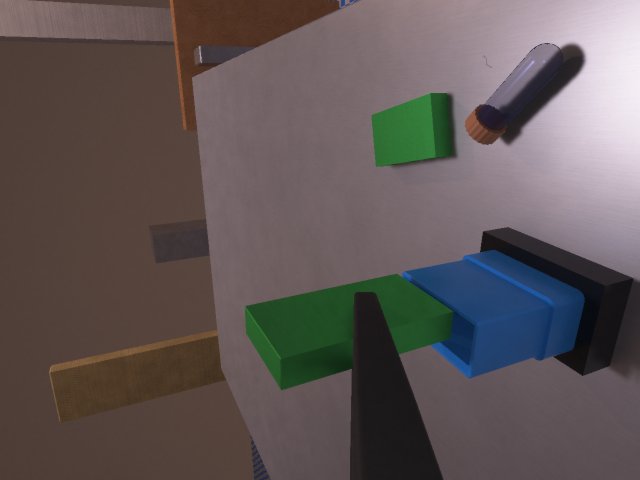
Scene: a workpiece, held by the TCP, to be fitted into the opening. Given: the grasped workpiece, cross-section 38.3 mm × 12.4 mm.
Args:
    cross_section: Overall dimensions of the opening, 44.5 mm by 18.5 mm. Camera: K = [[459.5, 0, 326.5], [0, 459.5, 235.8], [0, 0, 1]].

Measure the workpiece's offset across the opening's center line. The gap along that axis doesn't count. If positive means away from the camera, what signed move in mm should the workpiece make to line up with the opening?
+3 mm
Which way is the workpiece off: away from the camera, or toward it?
toward
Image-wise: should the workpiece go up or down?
Down
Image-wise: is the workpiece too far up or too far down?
Too far up
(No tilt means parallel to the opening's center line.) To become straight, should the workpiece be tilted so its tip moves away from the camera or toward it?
It should be tilted so its tip moves toward the camera.
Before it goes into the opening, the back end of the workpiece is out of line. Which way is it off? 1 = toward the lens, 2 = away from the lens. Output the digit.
1
